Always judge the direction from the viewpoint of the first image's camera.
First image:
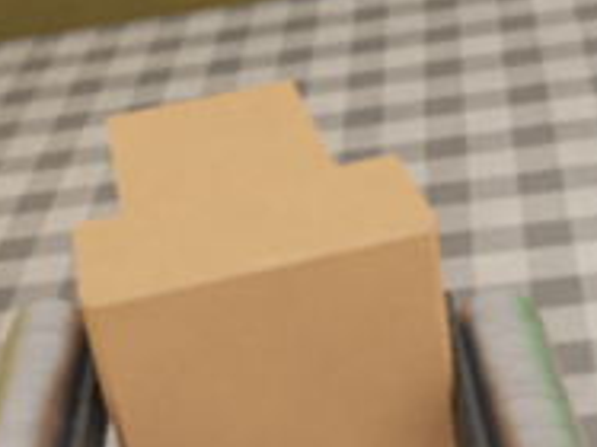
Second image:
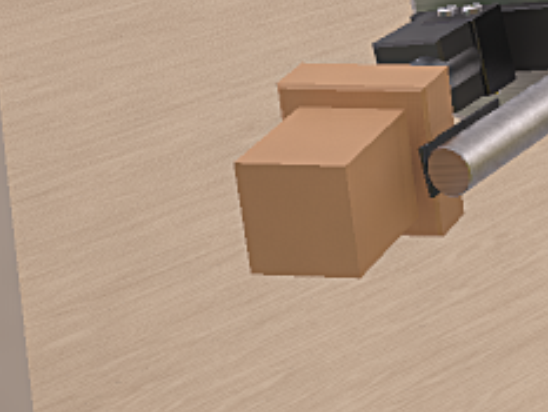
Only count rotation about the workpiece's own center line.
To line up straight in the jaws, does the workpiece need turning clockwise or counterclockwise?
Clockwise

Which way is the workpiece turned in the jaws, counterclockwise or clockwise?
Counterclockwise
